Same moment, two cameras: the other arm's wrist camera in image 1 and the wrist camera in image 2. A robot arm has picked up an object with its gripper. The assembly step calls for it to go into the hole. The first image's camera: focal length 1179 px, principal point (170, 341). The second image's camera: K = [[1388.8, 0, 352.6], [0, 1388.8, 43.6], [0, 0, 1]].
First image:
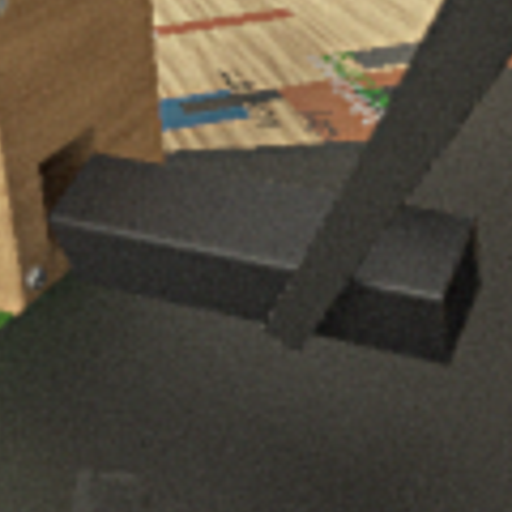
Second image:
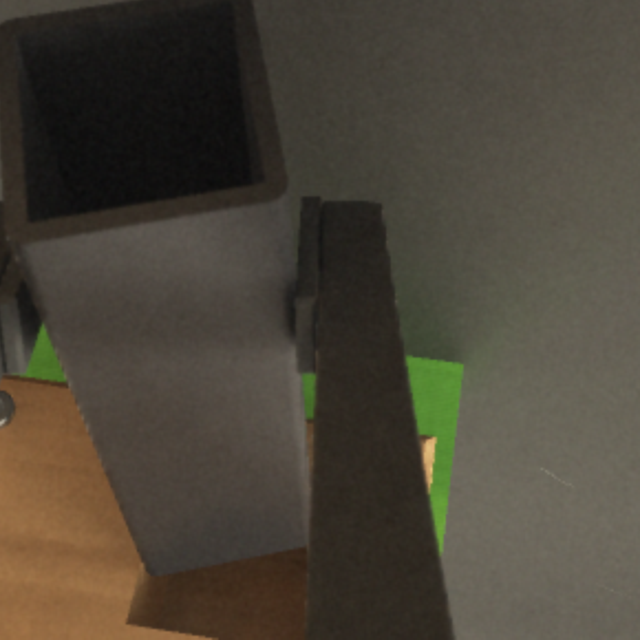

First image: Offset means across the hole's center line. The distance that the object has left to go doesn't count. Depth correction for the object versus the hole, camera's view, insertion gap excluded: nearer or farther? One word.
nearer

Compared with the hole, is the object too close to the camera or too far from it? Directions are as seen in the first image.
Too far

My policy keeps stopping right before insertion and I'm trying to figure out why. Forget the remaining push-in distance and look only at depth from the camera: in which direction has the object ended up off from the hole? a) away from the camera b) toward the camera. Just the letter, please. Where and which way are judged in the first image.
a

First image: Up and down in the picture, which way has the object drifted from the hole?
Down

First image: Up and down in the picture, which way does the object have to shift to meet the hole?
Up

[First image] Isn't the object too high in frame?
No

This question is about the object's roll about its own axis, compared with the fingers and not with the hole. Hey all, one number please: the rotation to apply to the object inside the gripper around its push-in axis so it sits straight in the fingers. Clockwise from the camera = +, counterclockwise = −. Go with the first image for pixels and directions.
11°

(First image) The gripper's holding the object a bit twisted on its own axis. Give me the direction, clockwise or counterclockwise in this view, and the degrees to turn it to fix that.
Clockwise, 11°

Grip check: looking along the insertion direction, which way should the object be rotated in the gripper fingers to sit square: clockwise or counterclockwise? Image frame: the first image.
Clockwise

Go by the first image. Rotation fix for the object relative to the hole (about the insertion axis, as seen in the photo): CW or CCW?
CW

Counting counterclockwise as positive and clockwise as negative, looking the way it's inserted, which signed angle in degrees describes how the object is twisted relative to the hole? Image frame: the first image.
20°

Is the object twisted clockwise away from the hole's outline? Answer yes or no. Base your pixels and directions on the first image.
No
